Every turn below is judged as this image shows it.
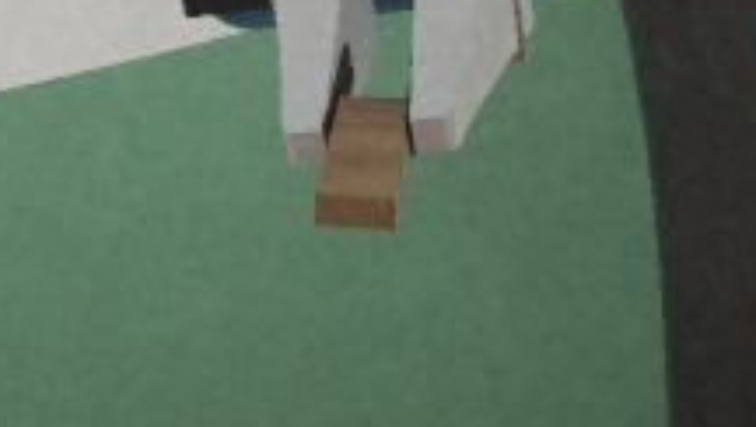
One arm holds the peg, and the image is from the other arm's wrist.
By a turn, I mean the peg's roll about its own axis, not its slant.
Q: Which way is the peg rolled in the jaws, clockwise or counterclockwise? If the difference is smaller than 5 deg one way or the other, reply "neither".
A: clockwise
